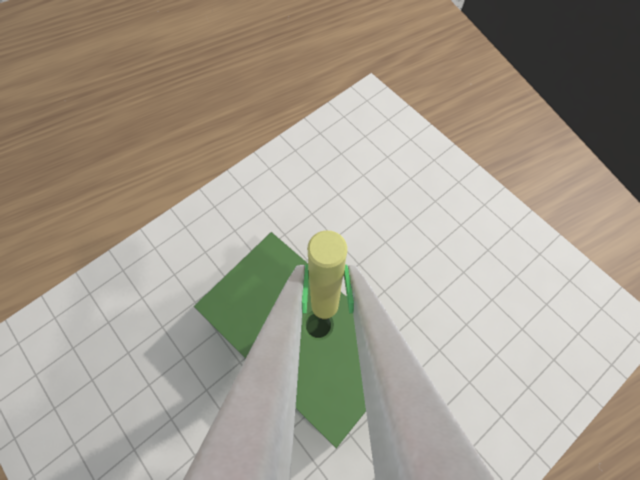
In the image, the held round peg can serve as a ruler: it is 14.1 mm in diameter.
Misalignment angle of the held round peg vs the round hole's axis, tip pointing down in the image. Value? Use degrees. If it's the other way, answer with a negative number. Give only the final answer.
0
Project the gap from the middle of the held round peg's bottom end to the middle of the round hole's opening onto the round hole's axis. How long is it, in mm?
Unclear when looking along the axis: roughly 10 to 35 mm. A look from the side would help.
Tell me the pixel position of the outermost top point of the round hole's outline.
[318, 312]
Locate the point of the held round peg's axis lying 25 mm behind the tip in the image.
[325, 292]
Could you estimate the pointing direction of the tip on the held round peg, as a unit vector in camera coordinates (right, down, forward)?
[0.00, 0.39, 0.92]
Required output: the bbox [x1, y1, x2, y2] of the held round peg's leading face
[313, 294, 336, 317]
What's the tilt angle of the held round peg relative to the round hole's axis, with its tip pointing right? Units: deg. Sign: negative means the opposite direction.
0
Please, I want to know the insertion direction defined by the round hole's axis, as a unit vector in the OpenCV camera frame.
[0.00, 0.39, 0.92]
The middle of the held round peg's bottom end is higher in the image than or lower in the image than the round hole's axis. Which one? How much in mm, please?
6 mm higher
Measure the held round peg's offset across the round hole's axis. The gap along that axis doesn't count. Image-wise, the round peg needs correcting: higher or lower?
Lower
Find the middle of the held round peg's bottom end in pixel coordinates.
[324, 305]
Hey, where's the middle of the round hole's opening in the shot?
[318, 324]
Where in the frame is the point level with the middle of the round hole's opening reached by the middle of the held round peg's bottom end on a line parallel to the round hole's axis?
[324, 314]
